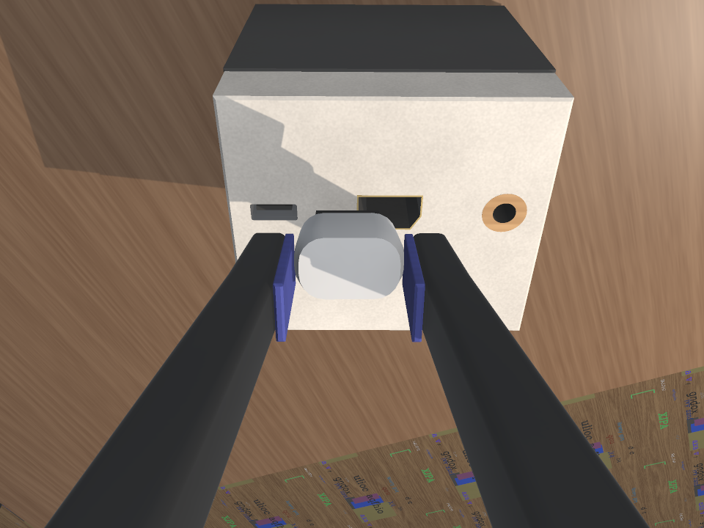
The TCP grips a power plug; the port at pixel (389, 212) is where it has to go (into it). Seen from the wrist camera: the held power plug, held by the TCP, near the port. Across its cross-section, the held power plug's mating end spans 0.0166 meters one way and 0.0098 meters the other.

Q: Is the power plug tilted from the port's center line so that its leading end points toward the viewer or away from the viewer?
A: away
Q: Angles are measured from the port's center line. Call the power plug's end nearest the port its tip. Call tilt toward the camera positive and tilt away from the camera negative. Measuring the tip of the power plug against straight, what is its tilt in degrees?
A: -21.8°
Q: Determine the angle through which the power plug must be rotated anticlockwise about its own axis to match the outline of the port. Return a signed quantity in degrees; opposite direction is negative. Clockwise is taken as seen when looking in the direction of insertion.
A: 0.0
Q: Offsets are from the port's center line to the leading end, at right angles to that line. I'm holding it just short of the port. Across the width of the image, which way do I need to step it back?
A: To the right.
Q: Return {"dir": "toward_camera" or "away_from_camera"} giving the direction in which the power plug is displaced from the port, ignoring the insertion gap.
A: {"dir": "away_from_camera"}
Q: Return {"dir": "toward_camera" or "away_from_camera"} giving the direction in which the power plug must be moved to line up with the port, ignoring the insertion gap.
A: {"dir": "toward_camera"}
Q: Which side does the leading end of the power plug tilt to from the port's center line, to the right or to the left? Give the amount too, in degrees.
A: left, 2.1°
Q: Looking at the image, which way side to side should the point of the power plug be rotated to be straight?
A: Right
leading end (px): (347, 228)
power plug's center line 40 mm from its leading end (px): (349, 267)
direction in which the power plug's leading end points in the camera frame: [-0.02, -0.26, 0.97]
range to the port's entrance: 16.4 cm
